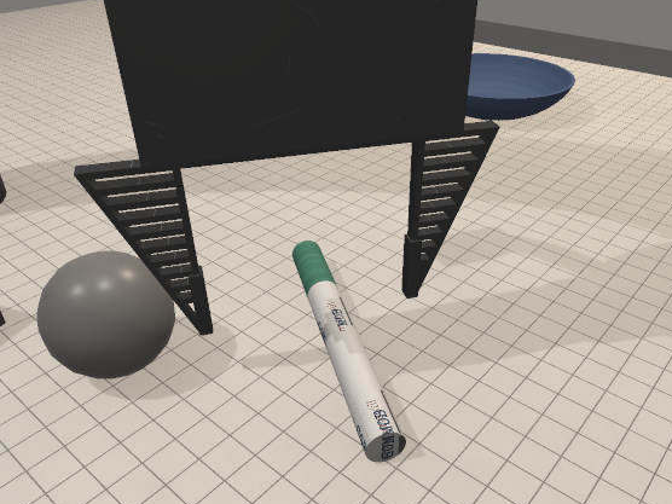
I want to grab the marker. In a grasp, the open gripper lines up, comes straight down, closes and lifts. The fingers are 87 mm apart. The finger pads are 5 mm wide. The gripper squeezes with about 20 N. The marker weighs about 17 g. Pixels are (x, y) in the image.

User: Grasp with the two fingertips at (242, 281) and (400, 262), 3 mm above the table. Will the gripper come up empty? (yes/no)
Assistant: no
